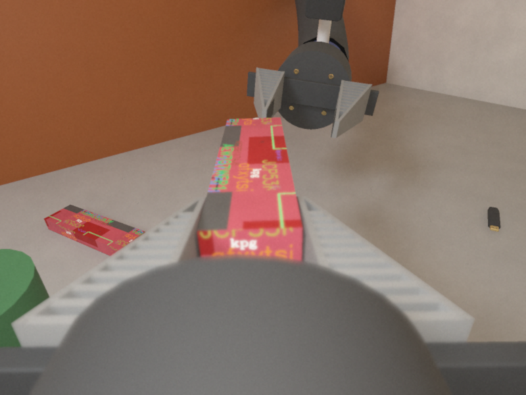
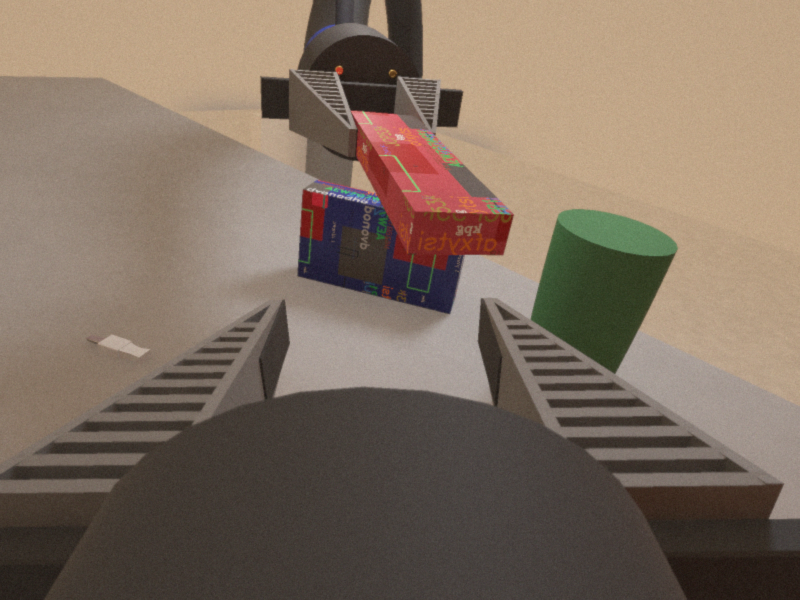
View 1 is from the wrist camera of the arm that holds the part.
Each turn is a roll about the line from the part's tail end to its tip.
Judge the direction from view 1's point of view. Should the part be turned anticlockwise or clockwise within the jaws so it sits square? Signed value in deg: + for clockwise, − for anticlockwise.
2

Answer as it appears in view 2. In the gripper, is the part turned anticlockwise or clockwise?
Clockwise

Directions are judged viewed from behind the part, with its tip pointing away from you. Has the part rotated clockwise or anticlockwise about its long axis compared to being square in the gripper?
Anticlockwise
